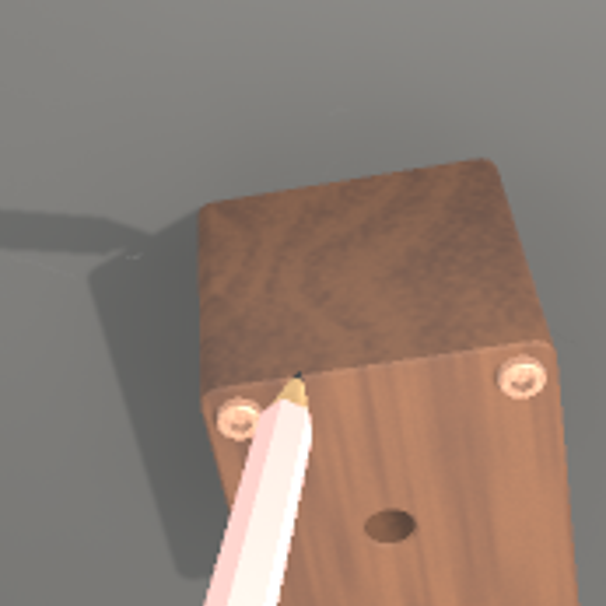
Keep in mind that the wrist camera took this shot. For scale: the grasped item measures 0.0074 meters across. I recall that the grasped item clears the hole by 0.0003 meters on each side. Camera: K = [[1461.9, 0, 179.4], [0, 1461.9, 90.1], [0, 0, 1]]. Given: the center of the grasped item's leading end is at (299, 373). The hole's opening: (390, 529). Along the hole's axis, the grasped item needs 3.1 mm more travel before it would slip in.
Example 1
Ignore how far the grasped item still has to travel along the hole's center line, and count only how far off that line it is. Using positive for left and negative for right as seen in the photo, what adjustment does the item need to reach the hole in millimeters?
-11 mm

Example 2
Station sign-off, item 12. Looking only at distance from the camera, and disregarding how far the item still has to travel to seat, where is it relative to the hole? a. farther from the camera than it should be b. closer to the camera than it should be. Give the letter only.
b

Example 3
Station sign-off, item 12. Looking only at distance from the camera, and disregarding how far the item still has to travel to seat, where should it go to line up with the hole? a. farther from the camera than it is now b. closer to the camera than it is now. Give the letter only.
a

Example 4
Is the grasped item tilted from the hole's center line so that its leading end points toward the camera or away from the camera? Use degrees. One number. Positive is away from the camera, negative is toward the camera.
20

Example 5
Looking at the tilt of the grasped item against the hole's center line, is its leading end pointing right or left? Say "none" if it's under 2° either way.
right

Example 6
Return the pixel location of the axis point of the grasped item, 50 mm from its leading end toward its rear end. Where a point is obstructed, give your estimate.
(252, 559)

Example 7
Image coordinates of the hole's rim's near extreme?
(388, 511)

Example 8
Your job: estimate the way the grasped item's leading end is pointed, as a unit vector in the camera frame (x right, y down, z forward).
[0.18, -0.22, 0.96]

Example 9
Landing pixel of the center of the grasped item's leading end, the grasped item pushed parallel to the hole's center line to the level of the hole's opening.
(297, 358)
